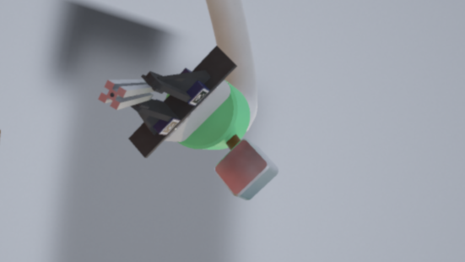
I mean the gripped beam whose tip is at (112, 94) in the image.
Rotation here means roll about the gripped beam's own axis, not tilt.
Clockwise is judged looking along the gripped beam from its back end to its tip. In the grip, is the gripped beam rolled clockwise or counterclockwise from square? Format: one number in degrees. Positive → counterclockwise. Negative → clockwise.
-15.1
